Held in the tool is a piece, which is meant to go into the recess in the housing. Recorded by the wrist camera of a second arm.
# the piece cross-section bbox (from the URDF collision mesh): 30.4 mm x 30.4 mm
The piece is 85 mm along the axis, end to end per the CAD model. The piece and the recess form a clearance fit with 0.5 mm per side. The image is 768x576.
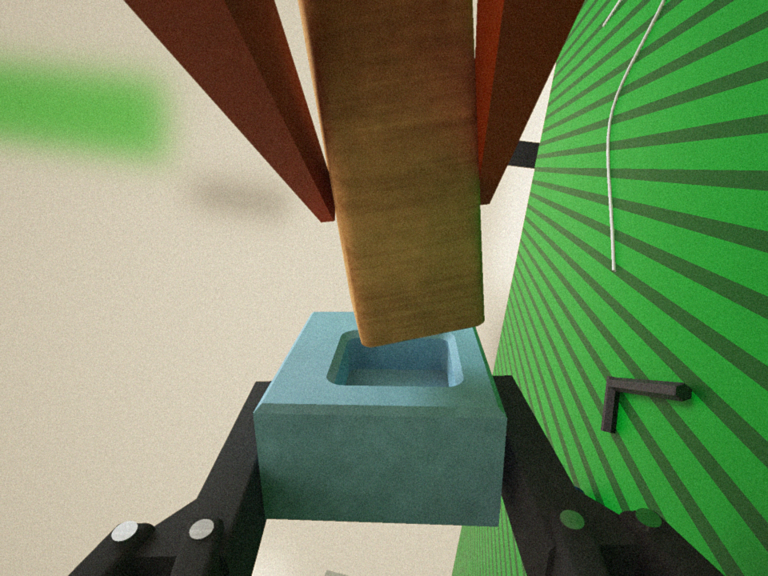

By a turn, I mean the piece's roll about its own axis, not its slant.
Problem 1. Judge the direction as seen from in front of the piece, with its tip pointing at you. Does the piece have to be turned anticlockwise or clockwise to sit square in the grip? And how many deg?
Anticlockwise, 13°
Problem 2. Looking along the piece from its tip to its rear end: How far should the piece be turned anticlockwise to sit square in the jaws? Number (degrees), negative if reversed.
13
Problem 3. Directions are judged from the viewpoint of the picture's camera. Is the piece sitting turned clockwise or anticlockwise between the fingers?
Anticlockwise
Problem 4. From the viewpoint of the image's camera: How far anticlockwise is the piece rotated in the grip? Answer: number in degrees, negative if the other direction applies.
13
